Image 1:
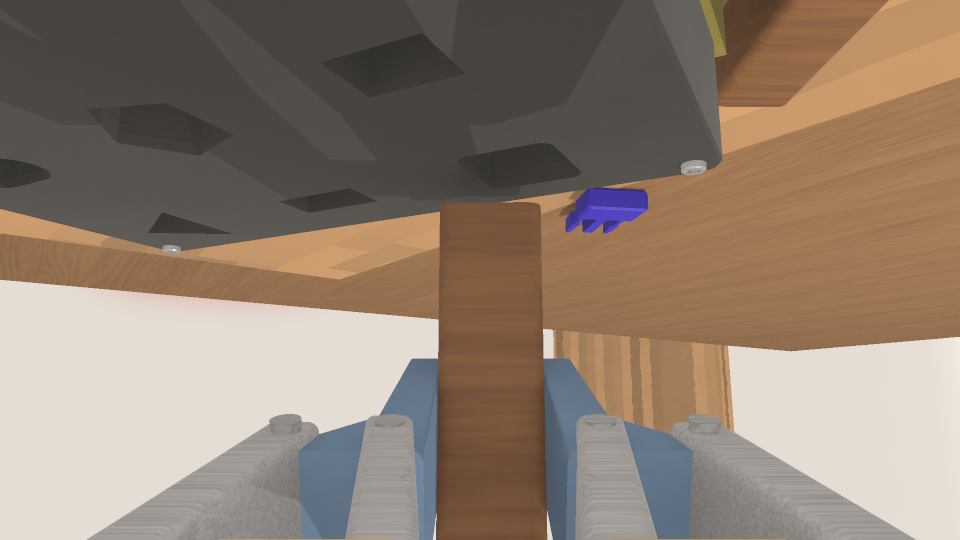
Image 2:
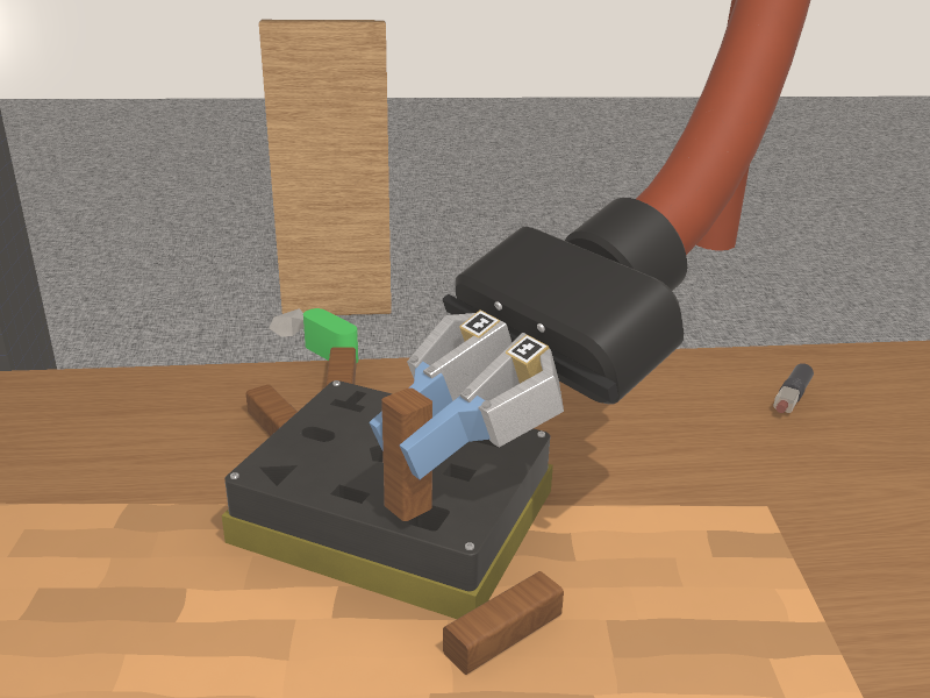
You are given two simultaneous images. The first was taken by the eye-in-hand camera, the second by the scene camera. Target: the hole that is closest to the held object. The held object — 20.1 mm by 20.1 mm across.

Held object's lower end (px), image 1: (490, 216)
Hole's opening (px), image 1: (520, 167)
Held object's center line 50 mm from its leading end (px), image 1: (491, 463)
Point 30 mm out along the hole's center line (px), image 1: (521, 316)
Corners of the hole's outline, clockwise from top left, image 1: (450, 159), (548, 140), (584, 175), (496, 189)
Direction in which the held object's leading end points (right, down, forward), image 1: [0.00, -0.98, 0.21]
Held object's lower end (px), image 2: (408, 506)
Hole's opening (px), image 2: (427, 516)
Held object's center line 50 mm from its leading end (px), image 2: (407, 429)
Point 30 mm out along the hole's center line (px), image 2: (427, 472)
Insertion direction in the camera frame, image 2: [-0.02, 0.88, 0.47]
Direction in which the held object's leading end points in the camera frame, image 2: [-0.02, 0.88, 0.47]
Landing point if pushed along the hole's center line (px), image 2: (408, 517)
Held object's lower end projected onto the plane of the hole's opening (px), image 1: (490, 182)
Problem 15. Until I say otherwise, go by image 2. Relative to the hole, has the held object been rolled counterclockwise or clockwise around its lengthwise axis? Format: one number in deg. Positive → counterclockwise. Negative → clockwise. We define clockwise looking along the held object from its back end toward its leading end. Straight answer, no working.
-26
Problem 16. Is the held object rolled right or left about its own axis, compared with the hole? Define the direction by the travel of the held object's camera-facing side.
Left
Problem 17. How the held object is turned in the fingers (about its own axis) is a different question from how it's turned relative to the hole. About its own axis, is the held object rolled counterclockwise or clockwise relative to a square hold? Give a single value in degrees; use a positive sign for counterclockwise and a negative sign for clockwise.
1
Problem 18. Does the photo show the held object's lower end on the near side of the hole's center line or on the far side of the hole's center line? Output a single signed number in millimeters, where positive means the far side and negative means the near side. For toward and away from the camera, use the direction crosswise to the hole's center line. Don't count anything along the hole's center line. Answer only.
0
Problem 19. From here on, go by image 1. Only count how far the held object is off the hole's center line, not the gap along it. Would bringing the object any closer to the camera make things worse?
No
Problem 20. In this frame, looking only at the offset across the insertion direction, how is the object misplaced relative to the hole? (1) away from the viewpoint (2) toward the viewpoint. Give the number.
1
